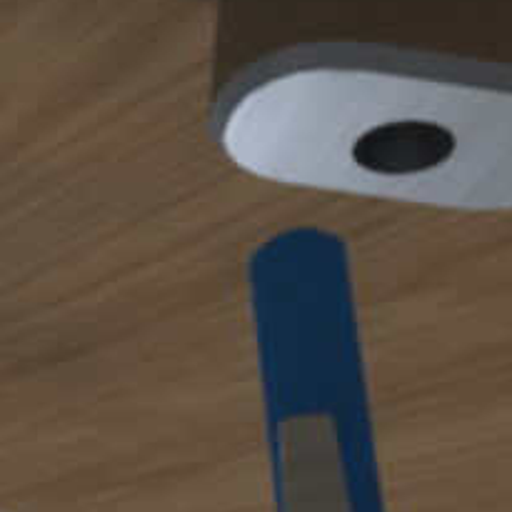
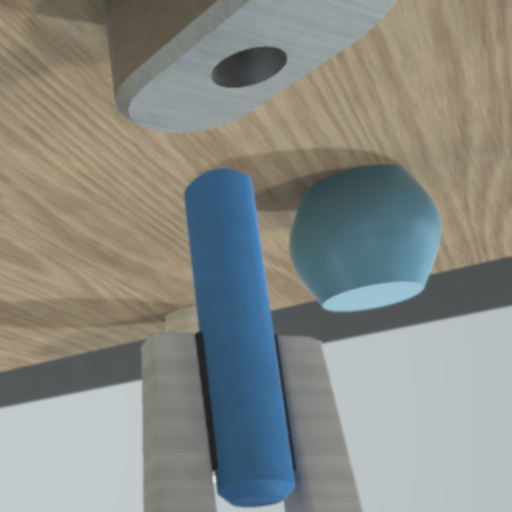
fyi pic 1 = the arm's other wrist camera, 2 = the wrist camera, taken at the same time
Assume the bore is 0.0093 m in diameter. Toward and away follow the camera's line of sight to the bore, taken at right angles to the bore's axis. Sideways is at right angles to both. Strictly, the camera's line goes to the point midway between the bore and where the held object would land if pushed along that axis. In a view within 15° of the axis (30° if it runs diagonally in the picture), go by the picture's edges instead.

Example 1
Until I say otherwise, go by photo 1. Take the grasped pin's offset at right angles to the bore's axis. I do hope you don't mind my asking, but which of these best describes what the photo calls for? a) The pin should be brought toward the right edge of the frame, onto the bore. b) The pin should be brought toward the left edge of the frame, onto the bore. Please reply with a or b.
a
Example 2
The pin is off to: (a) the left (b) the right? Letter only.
a
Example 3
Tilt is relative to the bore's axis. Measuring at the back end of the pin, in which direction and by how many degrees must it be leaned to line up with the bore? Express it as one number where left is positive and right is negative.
+9.5°
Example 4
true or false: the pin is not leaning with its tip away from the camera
false
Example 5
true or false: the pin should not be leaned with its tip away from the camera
true
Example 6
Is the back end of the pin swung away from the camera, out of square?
No
